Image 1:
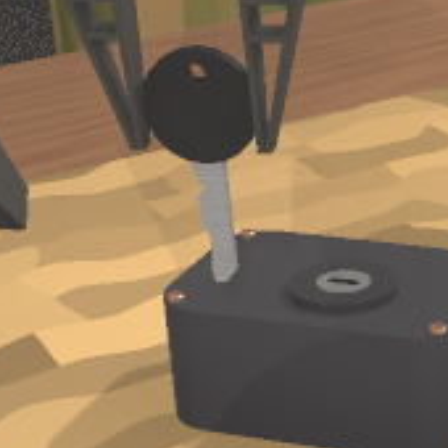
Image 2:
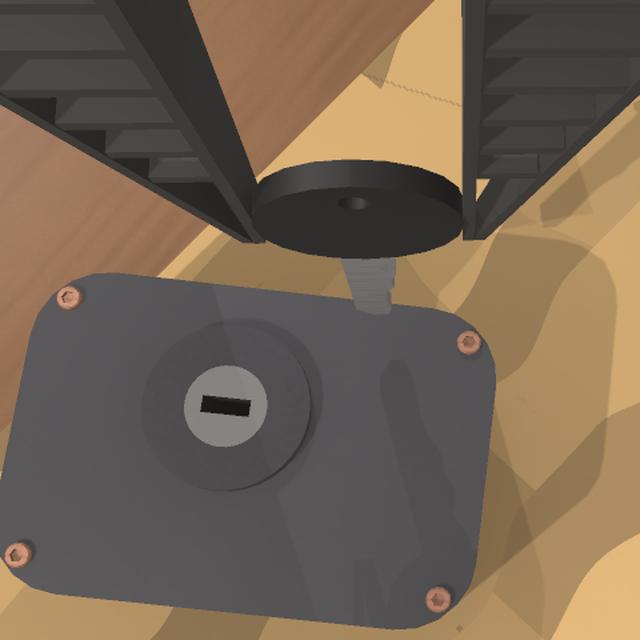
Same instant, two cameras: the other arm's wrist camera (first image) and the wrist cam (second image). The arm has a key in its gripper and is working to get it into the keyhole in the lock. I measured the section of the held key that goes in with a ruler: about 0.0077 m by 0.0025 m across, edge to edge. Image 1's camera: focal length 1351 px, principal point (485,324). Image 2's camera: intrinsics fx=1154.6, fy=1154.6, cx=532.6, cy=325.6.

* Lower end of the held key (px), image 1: (222,279)
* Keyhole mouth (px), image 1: (343,281)
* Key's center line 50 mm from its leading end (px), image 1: (198,80)
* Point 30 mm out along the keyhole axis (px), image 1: (338,168)
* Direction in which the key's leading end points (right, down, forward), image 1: [0.02, 0.88, 0.47]
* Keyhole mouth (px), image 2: (225,406)
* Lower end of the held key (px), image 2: (381,306)
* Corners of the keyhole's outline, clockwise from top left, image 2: (203,394), (251,400), (248,417), (200,411)
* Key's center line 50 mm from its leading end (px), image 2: (355,196)
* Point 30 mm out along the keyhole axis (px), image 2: (181,373)
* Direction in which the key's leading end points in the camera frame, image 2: [-0.06, 0.26, 0.96]
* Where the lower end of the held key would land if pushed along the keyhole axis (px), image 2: (384,314)
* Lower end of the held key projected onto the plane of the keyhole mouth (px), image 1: (224,300)
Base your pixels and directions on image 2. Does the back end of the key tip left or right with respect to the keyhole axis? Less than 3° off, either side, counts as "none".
none
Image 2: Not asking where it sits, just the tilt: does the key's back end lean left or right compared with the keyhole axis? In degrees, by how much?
Right, 0.6°
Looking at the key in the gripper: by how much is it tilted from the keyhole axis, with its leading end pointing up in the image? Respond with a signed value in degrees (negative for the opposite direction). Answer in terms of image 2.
-2.3
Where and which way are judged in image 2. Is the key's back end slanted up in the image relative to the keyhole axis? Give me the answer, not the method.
Yes
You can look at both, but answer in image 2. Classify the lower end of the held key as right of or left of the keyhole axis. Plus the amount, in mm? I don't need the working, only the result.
Right, 26 mm
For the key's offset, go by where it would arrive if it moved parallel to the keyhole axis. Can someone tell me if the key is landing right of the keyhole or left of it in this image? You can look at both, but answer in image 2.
It's landing right of it.
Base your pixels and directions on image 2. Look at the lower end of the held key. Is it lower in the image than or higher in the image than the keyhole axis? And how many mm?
Higher, 16 mm
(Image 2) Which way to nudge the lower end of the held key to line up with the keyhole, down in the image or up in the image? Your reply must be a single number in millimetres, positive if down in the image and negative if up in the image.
16
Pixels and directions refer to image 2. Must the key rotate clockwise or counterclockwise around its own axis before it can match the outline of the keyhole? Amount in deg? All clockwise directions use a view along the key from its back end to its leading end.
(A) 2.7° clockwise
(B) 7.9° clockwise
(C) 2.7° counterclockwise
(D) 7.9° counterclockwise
B
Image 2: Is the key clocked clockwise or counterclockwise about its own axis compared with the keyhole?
Counterclockwise
